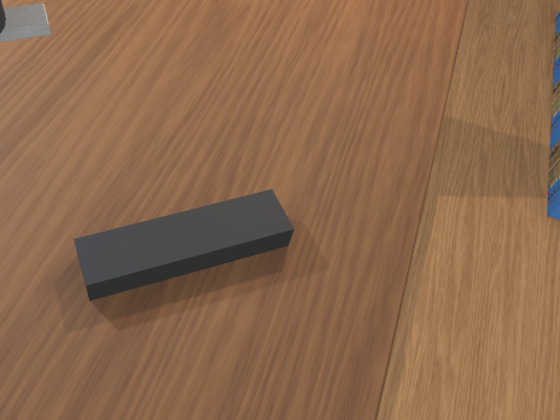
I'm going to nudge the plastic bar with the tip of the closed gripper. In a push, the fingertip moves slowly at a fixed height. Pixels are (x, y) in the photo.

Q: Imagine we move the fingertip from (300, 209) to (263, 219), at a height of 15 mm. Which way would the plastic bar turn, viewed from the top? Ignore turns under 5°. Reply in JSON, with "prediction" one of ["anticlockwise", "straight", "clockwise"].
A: {"prediction": "straight"}
